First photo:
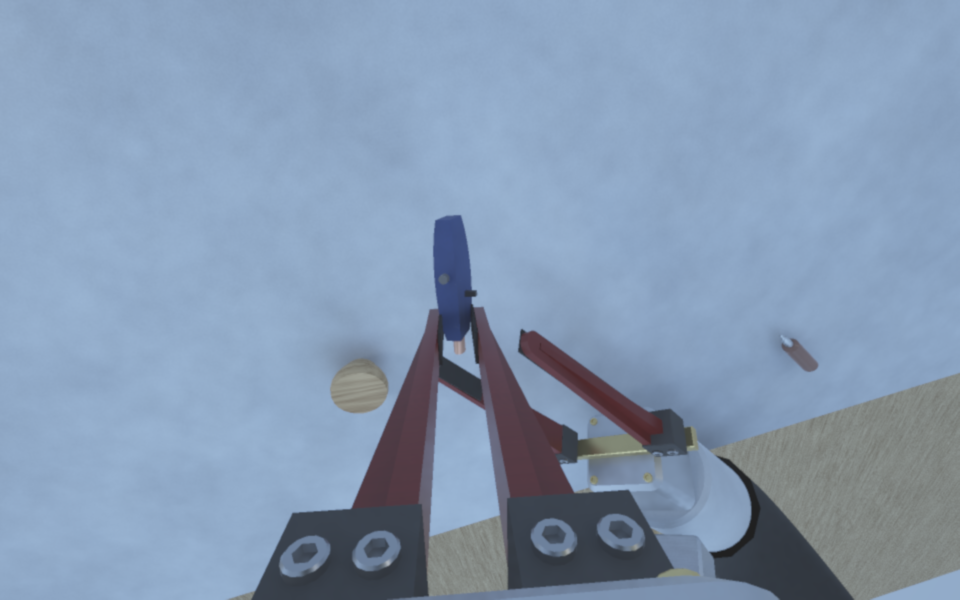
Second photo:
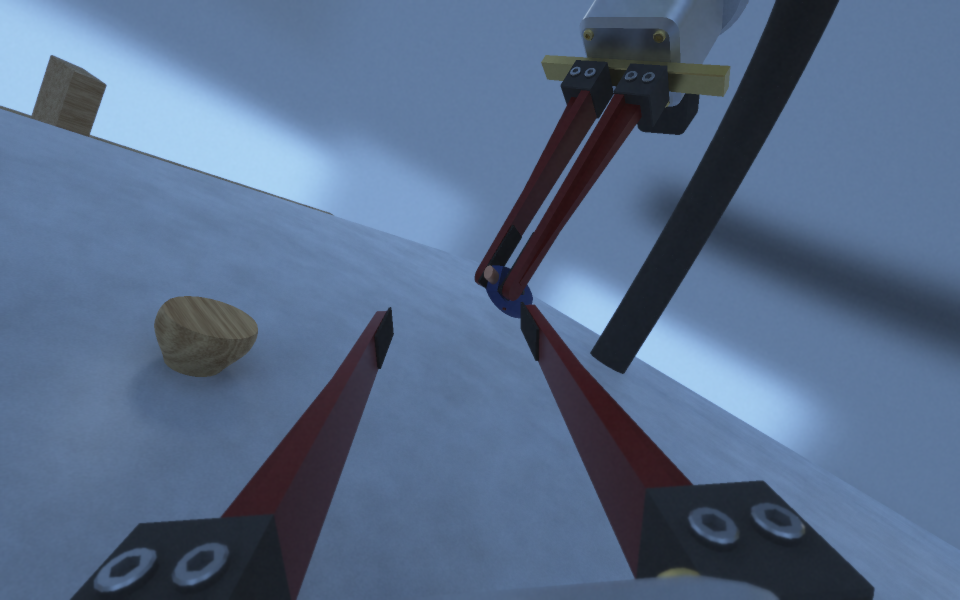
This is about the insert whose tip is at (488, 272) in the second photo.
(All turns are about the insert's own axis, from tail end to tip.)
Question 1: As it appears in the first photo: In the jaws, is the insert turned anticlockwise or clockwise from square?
clockwise
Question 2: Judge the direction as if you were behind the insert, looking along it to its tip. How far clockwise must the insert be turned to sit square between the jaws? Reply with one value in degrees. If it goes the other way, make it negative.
-19
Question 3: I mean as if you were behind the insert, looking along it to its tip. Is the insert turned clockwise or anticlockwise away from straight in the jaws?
clockwise
